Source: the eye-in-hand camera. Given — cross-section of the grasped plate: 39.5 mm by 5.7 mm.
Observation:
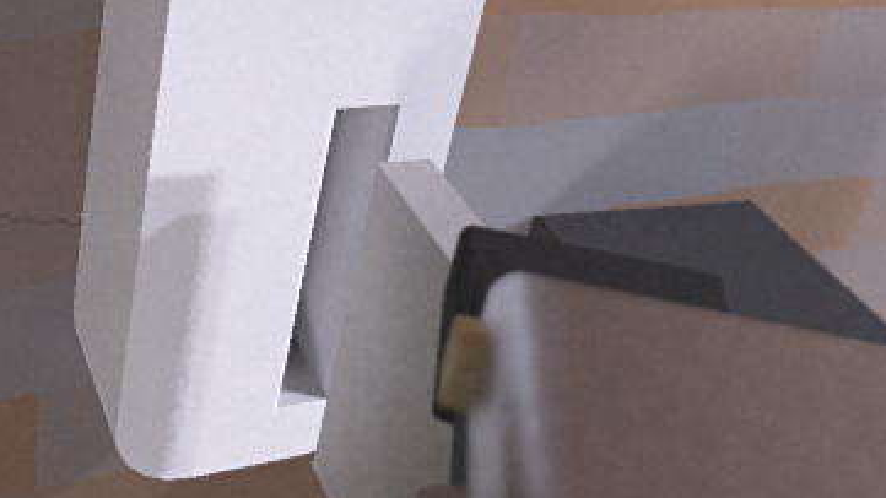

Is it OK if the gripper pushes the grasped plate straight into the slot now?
Yes. It's lined up and straight, so guide it straight in.

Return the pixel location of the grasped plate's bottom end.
(367, 319)

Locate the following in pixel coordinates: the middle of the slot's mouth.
(333, 267)

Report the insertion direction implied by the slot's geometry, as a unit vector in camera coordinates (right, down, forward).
[-0.48, -0.49, 0.73]

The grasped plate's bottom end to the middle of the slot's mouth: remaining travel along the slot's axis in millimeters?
9.3 mm

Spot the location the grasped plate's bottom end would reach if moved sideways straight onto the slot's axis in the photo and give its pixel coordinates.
(366, 320)

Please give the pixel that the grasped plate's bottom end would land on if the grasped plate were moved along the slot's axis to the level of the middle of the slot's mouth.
(334, 266)
